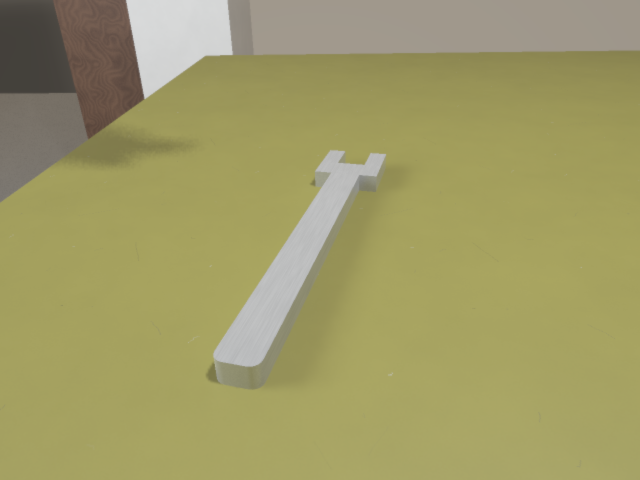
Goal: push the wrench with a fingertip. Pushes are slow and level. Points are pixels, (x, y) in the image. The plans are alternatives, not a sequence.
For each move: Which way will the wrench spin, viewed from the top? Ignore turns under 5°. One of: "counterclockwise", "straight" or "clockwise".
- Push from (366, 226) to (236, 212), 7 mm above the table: clockwise
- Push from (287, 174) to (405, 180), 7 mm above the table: clockwise
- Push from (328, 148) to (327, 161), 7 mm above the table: straight
